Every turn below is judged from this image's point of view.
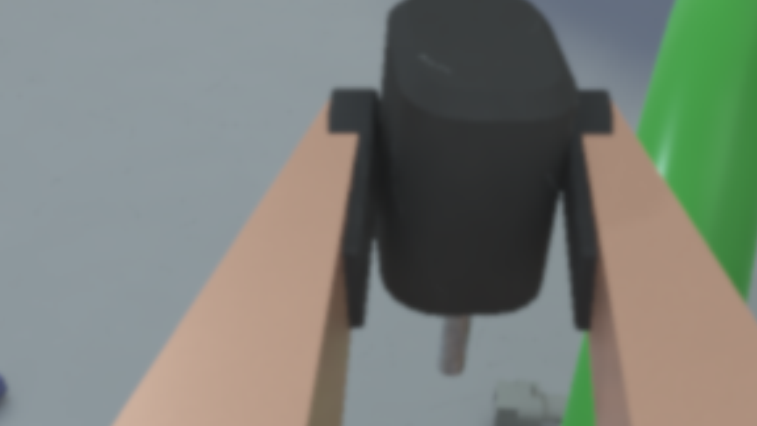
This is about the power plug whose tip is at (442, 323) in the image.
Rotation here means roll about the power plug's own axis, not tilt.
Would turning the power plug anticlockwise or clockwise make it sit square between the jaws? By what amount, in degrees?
clockwise, 9°
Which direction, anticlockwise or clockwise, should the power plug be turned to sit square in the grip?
clockwise
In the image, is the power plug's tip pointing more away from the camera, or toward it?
away
